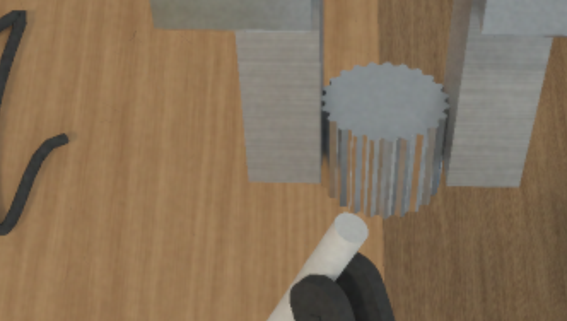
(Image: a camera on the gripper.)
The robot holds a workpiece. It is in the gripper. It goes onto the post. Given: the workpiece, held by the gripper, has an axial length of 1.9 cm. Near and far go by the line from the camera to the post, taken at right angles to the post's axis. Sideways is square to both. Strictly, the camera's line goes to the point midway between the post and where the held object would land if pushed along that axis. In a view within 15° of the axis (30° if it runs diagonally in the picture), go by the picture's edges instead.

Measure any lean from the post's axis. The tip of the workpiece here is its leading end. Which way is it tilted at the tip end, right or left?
right

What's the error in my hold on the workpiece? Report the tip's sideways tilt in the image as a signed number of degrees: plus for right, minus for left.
22°

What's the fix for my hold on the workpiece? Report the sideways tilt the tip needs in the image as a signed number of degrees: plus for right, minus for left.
-22°

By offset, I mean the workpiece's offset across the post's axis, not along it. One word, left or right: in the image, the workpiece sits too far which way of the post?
left
